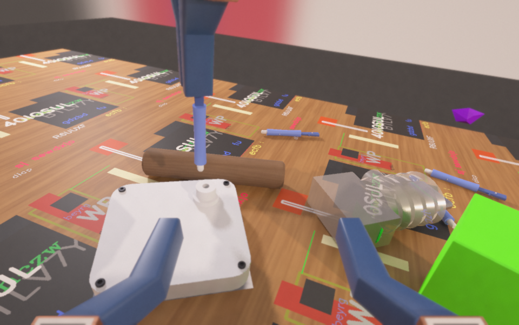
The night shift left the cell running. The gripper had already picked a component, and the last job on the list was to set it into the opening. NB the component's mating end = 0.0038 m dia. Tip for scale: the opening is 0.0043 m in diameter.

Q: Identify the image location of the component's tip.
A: (200, 170)
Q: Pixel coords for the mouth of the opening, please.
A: (205, 186)
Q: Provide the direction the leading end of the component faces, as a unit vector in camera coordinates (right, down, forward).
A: [-0.10, 0.80, 0.59]
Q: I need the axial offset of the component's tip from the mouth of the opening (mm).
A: 11 mm
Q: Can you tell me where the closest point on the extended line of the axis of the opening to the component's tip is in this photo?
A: (205, 171)
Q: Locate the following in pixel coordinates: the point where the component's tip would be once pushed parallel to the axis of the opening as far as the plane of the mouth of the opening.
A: (200, 184)
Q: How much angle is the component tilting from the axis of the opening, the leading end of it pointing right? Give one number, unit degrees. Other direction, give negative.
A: 0
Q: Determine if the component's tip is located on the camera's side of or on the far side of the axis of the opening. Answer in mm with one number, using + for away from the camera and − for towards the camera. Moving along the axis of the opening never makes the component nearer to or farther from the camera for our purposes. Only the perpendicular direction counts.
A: +1
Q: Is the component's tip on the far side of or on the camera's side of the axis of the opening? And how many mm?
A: Far side, 1 mm
